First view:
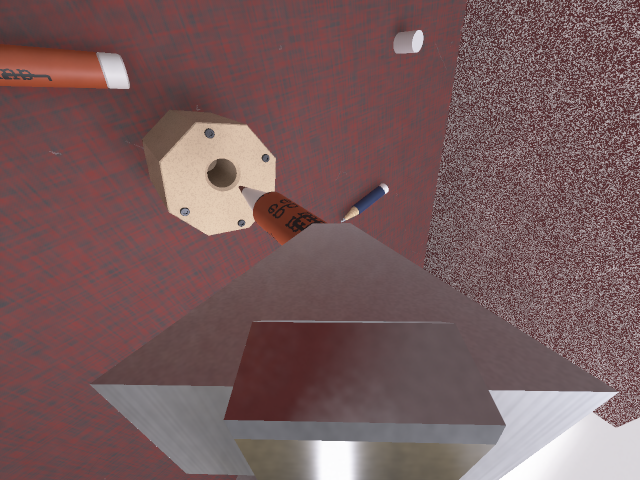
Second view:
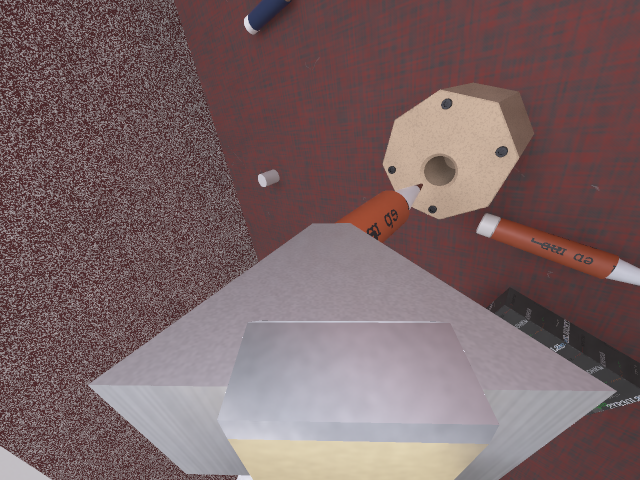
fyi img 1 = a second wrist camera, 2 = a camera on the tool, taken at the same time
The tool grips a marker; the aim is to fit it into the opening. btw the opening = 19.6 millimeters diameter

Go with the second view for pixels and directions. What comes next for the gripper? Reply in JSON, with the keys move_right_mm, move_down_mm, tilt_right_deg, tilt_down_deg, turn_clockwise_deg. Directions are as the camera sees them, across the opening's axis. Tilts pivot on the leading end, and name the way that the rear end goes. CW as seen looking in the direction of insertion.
{"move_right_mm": 0.0, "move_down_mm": 0.3, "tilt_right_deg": 0, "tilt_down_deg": 0, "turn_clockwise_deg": 0}
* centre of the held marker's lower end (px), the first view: [240, 187]
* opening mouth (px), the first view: [223, 174]
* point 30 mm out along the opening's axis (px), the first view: [241, 187]
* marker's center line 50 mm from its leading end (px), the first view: [283, 219]
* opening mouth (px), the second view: [438, 172]
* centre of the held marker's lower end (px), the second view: [421, 185]
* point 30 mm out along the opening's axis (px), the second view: [419, 186]
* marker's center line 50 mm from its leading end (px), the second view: [377, 219]
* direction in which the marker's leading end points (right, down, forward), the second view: [0.65, -0.45, 0.62]
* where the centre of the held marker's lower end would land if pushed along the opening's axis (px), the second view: [438, 171]
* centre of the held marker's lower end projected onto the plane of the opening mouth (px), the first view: [223, 174]
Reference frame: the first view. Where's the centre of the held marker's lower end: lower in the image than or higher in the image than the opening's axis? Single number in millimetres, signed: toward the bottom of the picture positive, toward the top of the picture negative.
0.3
